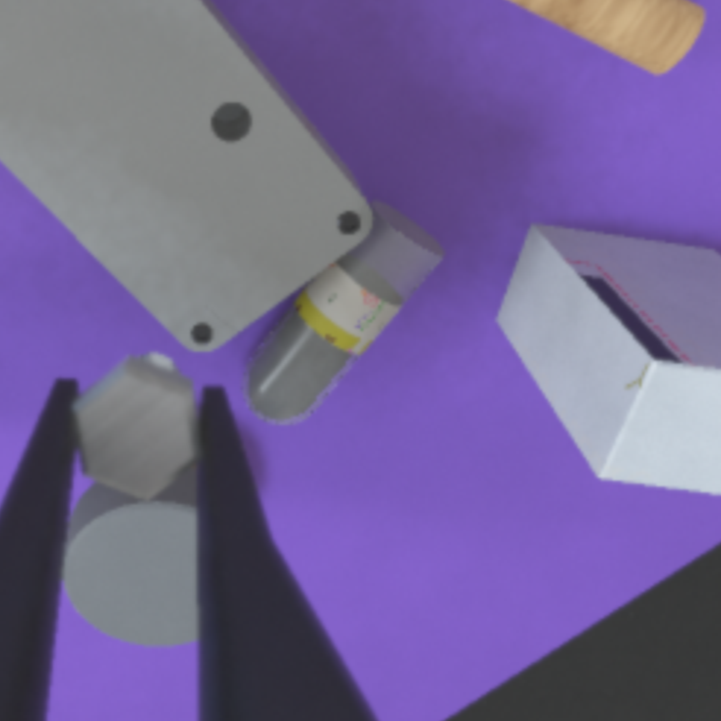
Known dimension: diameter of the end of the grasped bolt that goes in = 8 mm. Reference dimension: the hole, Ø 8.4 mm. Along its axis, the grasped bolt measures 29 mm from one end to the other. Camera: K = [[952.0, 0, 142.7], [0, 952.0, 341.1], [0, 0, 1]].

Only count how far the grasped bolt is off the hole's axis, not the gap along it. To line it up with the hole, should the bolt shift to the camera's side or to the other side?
the camera's side

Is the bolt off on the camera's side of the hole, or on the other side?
the other side

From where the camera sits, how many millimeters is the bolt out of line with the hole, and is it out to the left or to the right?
16 mm, to the left

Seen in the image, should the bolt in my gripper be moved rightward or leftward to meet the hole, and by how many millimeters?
Rightward, 16 mm

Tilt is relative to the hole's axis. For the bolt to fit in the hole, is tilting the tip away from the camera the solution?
No

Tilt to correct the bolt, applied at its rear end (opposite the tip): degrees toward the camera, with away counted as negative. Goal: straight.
-20.8°

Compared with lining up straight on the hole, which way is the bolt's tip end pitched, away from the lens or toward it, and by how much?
Away from the lens, 20.8°
